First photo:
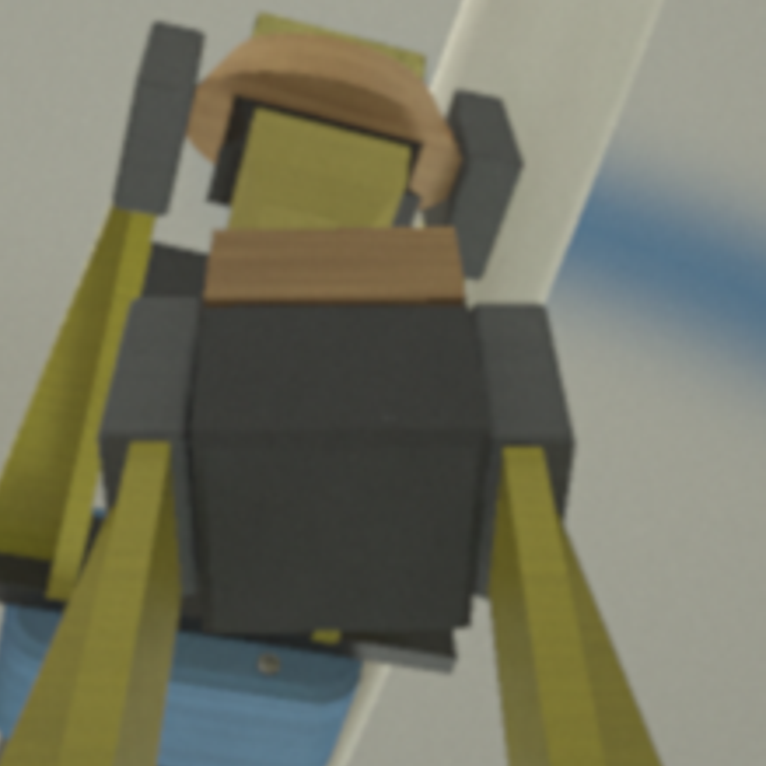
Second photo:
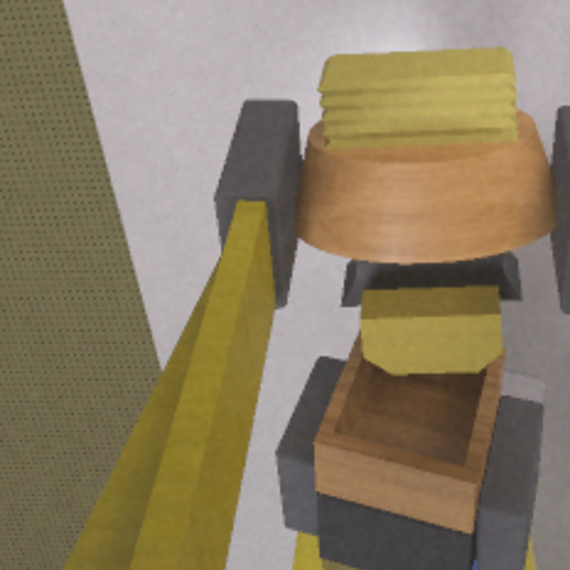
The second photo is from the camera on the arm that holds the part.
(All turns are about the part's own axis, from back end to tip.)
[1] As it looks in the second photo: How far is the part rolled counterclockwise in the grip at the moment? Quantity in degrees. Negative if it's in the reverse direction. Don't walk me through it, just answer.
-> 0
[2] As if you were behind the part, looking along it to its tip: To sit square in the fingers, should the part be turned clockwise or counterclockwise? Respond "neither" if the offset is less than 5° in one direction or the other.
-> neither
